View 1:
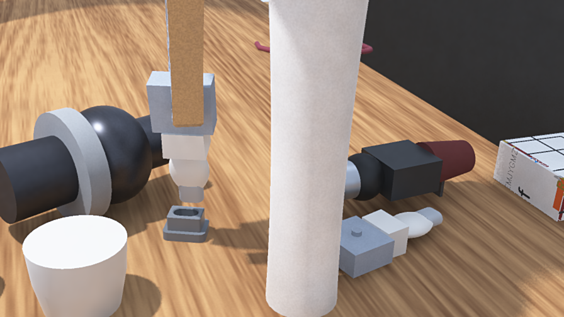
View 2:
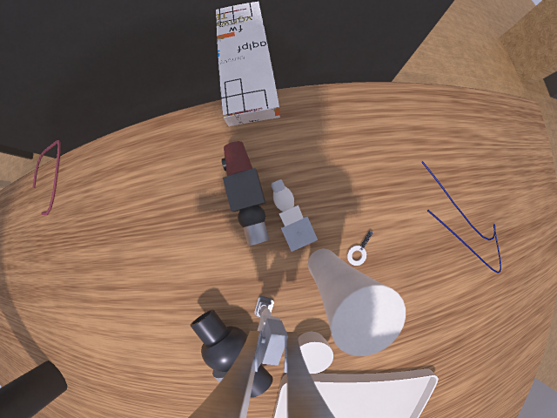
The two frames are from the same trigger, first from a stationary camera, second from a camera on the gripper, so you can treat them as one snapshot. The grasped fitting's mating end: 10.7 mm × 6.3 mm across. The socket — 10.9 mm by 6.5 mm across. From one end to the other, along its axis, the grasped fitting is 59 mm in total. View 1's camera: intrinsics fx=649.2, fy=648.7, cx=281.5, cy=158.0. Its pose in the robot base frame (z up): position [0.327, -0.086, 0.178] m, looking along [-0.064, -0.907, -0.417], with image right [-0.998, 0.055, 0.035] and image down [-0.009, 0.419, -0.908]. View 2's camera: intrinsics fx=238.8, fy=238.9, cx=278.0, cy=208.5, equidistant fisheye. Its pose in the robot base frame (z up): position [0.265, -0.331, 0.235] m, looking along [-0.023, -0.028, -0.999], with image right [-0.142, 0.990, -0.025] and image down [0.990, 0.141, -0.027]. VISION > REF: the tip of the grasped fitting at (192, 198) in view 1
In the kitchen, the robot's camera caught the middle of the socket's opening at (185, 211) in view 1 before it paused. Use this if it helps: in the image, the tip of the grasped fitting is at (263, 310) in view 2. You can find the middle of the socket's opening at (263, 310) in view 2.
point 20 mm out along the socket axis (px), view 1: (184, 170)
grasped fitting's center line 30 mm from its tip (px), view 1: (186, 141)
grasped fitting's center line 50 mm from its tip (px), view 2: (272, 342)
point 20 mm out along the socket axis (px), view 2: (261, 319)
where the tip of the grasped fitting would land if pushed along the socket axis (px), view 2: (264, 307)
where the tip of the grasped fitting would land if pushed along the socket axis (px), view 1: (192, 212)

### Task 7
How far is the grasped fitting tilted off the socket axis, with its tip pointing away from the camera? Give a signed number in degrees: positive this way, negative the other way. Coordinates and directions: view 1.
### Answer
12

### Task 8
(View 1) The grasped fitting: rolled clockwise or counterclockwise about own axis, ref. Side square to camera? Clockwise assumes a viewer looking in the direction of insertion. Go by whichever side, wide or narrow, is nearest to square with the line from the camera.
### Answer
clockwise

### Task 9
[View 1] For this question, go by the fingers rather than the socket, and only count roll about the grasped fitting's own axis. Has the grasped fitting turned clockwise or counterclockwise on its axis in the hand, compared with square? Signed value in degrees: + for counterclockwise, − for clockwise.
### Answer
-15

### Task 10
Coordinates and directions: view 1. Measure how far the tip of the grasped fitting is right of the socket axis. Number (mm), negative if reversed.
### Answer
2.8

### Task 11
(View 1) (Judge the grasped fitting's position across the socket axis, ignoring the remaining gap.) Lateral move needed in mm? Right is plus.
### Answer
-2.8 mm

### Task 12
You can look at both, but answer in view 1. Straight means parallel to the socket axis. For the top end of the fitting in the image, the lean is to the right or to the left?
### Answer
left
